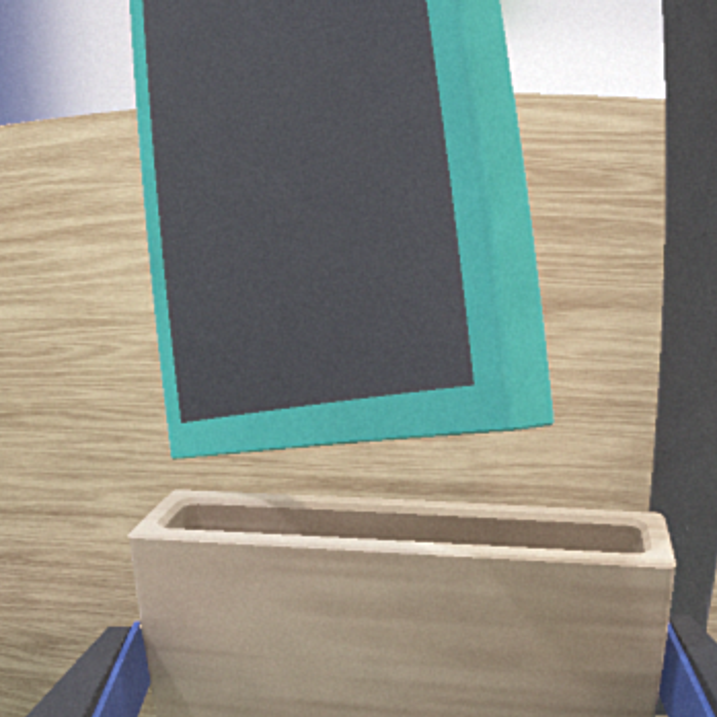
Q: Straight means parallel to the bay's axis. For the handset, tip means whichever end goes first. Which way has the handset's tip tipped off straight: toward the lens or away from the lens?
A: Toward the lens, by 16°.
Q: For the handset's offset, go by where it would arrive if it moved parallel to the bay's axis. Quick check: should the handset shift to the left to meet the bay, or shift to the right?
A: It should shift to the right.
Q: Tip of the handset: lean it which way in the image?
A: Left
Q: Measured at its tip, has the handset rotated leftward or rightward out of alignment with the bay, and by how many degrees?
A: Rightward, 5°
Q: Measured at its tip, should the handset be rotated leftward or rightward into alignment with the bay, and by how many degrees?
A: Leftward, 5°
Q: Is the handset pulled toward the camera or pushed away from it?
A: pushed
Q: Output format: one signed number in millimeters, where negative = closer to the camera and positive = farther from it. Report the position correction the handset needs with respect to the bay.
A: -2.3
